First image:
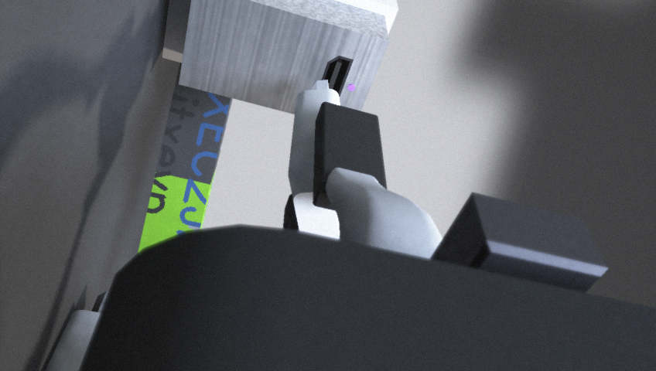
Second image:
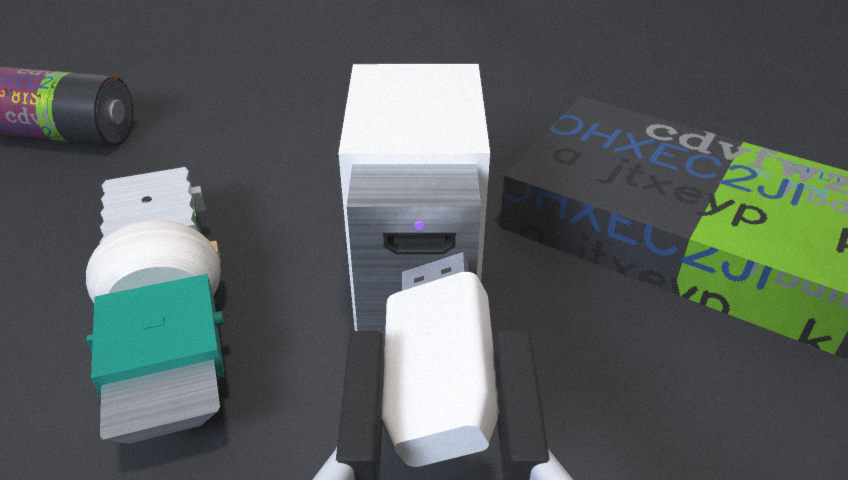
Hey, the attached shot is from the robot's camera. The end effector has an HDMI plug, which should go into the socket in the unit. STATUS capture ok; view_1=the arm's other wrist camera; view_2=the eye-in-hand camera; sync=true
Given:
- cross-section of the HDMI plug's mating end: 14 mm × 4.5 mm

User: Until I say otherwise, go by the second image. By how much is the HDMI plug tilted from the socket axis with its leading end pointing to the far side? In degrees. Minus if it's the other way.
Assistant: -1
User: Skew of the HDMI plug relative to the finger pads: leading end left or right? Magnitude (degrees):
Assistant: 0 deg
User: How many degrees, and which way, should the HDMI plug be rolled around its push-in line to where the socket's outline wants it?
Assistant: 24° clockwise.
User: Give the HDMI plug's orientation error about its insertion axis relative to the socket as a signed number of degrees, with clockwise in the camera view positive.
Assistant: -24°
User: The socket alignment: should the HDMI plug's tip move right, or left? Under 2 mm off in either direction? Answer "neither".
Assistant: Left
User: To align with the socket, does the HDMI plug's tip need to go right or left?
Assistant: Left
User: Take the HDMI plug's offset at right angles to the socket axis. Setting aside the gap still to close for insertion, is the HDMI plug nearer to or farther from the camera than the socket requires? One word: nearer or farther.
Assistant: farther
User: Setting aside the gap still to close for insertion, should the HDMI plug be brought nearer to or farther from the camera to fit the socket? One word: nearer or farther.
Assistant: nearer
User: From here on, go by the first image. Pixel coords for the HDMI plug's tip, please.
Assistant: (322, 103)
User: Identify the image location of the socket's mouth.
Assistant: (332, 82)
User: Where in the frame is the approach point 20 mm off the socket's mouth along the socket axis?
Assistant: (333, 124)
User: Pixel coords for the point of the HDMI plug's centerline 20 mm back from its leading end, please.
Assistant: (320, 149)
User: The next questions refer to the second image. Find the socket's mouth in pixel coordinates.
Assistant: (419, 243)
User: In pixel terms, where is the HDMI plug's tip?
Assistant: (436, 268)
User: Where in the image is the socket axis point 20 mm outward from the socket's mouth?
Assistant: (419, 308)
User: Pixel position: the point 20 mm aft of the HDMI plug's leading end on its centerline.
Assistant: (438, 338)
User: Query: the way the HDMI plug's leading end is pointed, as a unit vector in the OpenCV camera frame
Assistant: [-0.01, -0.65, 0.76]
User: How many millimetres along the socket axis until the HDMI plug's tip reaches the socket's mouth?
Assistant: 6 mm
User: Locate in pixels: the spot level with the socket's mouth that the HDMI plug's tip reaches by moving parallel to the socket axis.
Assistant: (435, 250)
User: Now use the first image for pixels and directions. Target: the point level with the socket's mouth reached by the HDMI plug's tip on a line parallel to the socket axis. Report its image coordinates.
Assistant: (322, 91)
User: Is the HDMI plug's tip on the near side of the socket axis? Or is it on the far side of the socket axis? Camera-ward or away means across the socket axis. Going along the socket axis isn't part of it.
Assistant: Far side
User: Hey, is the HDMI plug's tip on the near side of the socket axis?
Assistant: No
